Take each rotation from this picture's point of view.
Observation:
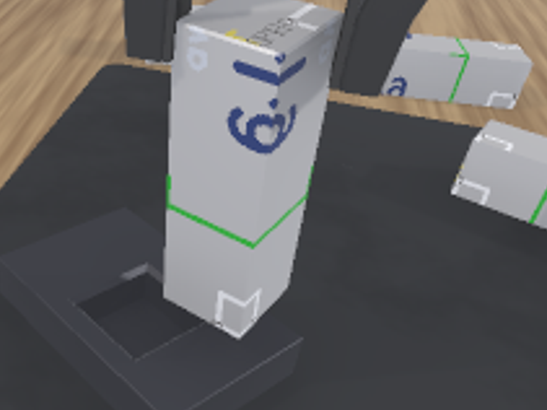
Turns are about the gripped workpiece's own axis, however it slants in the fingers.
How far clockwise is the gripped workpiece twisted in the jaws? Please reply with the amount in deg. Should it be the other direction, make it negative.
23.1
